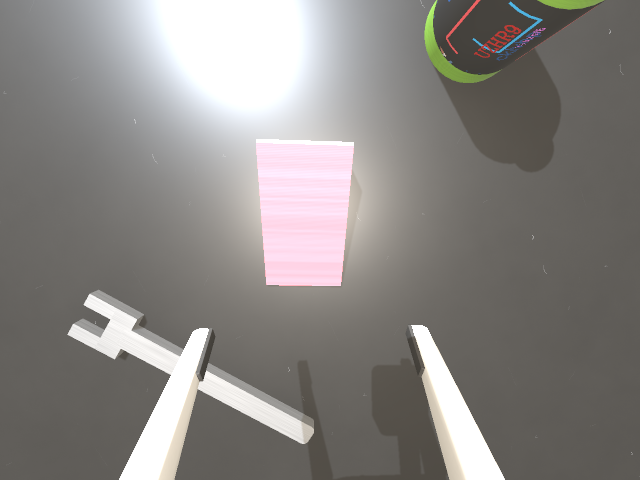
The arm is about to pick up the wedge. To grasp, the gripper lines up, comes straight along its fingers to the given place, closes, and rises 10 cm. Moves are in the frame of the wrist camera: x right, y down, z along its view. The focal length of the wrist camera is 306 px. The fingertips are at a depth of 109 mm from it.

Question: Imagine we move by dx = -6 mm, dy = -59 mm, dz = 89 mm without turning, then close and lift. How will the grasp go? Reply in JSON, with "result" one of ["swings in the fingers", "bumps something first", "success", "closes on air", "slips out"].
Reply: {"result": "success"}

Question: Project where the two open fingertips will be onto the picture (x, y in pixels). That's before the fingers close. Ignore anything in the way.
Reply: (252, 198) and (357, 198)

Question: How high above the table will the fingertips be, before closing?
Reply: 25 mm

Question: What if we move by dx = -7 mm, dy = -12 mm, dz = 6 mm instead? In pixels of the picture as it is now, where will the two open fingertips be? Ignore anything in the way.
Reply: (201, 295) and (384, 292)

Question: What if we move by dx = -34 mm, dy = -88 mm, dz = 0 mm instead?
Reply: (116, 81) and (310, 83)

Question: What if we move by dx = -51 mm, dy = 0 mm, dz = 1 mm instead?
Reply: (71, 330) and (264, 327)

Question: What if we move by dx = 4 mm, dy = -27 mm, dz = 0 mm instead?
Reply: (226, 255) and (418, 253)

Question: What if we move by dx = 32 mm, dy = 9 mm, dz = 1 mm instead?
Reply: (307, 355) and (495, 351)

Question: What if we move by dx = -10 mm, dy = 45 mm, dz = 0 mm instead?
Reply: (185, 459) and (377, 453)

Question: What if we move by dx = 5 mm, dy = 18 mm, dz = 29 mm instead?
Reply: (249, 353) and (400, 350)

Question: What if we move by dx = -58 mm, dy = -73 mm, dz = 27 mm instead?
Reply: (103, 147) and (259, 147)
